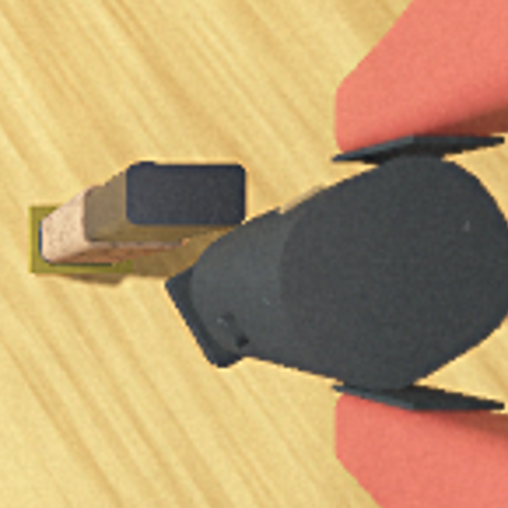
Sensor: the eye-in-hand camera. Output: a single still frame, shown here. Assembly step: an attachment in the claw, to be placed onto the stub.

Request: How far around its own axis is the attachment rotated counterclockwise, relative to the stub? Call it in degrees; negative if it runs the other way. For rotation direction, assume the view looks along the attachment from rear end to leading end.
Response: 31
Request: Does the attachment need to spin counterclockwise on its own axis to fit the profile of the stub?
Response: No
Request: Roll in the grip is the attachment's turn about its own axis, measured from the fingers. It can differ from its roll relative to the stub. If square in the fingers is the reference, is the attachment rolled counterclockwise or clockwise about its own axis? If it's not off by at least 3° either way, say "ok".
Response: Counterclockwise
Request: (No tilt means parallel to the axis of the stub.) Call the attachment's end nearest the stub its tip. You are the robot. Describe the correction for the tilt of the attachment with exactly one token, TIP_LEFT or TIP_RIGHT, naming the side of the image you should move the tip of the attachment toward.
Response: TIP_LEFT
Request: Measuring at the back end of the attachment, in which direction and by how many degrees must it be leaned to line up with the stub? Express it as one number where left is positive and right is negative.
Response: -3°
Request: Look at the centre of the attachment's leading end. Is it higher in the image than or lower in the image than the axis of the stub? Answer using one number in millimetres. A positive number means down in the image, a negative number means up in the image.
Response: 13
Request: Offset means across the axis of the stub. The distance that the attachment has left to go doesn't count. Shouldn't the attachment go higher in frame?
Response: Yes
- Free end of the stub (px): x=186, y=194
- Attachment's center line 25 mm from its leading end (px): x=286, y=282
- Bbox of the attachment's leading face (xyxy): [161, 202, 346, 368]
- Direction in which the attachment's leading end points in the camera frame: [-0.13, 0.02, 0.99]
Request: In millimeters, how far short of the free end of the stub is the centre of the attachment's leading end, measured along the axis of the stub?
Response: Hard to tell from nearly end-on: roughly 2 to 26 mm. A look from the side would help.
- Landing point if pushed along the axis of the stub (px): x=244, y=285
